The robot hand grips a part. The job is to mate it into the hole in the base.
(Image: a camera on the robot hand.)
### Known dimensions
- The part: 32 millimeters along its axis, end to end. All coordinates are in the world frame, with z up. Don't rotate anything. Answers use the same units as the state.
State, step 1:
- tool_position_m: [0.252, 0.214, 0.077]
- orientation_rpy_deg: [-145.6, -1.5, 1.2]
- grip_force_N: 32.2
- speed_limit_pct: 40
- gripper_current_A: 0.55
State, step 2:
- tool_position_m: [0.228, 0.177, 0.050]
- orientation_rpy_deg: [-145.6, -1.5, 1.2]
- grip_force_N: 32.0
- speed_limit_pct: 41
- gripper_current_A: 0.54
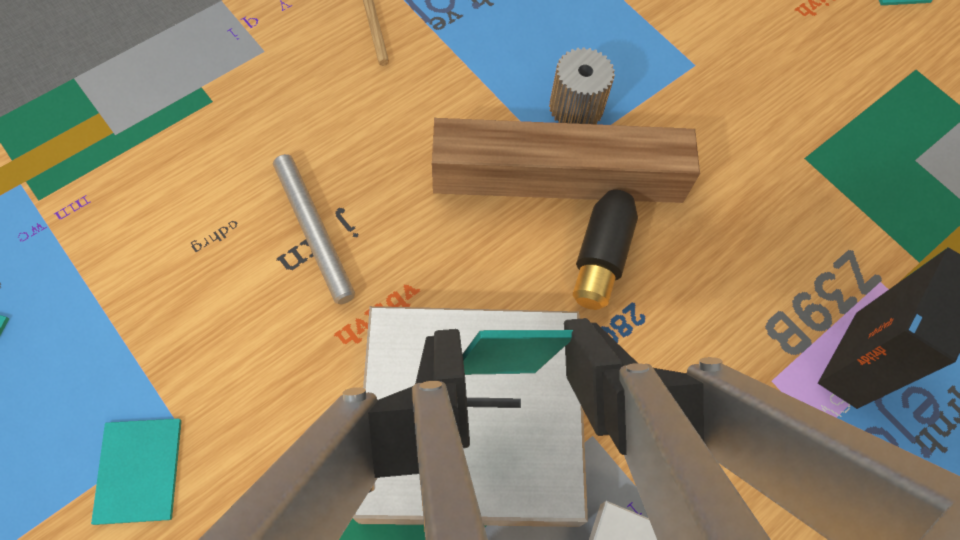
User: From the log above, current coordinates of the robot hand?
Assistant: [0.228, 0.177, 0.050]

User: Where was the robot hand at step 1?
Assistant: [0.252, 0.214, 0.077]
